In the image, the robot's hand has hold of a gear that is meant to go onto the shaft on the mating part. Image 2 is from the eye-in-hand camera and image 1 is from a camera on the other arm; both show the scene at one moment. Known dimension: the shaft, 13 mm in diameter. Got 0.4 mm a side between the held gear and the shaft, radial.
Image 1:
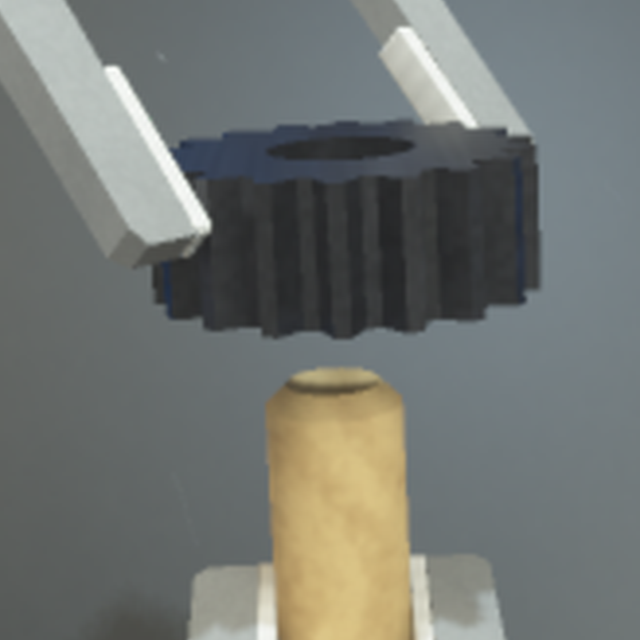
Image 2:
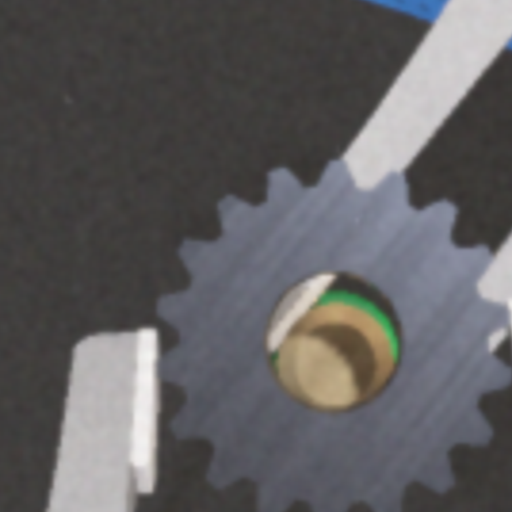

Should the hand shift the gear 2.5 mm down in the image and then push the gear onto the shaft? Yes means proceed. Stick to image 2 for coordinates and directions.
Yes. It's already straight, so go ahead.

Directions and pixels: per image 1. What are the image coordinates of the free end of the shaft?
(332,381)

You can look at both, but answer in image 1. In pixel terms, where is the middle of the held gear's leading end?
(347,287)

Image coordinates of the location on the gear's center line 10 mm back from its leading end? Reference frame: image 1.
(342,180)

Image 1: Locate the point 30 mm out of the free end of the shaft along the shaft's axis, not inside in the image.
(317,63)

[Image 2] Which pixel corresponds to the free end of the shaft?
(335,363)

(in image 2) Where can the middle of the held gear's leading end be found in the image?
(333,340)

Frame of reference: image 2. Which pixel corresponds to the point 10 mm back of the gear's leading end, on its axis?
(333,341)

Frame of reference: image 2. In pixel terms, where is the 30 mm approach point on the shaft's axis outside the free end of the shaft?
(336,370)

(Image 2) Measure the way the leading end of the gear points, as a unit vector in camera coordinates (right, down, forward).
[-0.01, 0.23, 0.97]

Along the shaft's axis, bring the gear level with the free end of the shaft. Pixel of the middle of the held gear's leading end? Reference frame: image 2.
(333,340)

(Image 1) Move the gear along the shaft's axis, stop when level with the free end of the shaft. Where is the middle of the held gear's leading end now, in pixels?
(352,386)
